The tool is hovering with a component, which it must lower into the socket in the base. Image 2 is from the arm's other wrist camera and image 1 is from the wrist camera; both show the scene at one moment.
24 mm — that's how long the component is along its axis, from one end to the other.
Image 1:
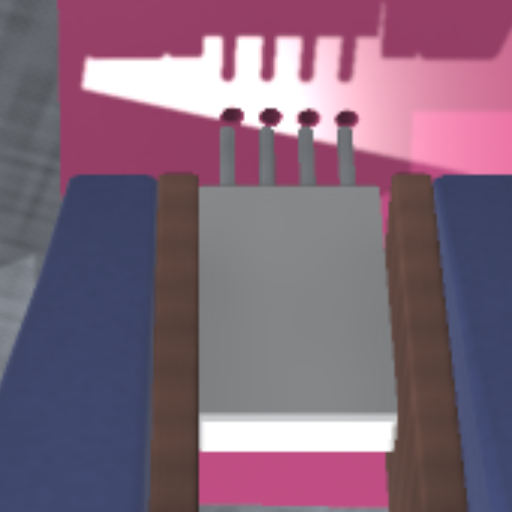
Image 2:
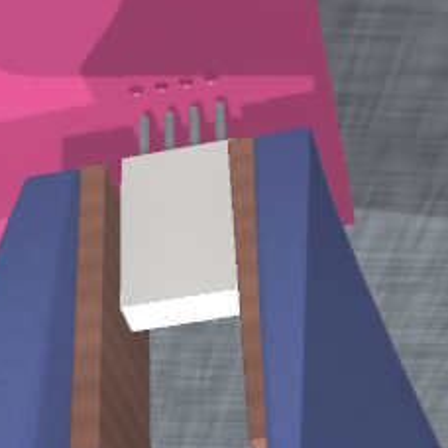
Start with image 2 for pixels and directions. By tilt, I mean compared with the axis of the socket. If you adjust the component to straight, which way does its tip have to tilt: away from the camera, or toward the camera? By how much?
Toward the camera, 5.2 degrees
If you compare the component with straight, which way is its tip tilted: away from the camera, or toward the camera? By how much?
Away from the camera, 5.2 degrees
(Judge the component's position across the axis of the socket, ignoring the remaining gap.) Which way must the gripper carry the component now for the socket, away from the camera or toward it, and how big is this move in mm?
Toward the camera, 1.1 mm.
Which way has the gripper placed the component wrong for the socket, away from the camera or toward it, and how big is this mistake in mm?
Away from the camera, 1.1 mm.
